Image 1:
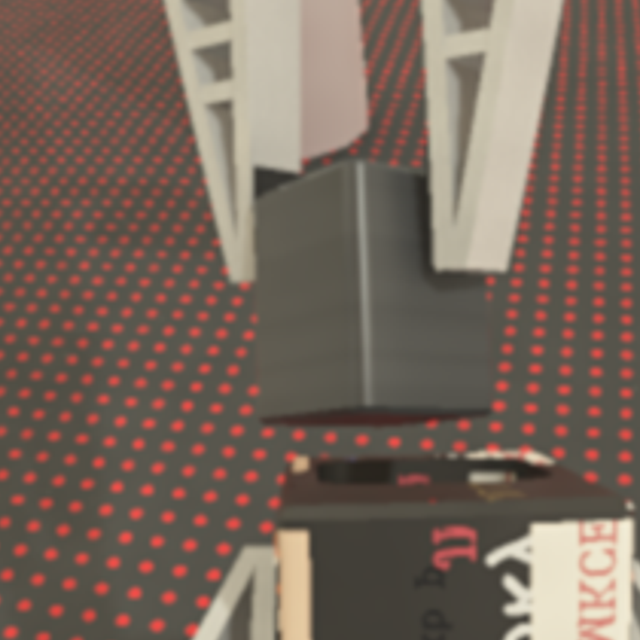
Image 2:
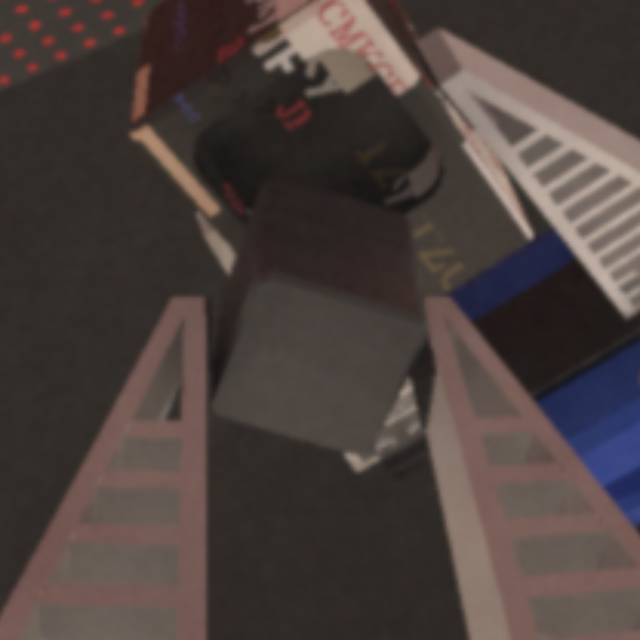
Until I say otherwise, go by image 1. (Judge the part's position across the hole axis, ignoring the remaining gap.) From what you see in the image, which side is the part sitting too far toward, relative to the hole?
The left
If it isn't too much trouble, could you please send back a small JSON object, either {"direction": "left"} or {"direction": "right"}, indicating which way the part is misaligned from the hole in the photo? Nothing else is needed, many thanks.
{"direction": "left"}
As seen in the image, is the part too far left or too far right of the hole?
Too far left
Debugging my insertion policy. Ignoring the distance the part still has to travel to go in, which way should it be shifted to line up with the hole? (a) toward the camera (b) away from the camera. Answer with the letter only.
b
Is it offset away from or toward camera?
Toward
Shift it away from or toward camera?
Away
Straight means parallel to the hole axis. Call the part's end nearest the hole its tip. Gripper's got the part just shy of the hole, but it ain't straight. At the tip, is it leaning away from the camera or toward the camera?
Toward
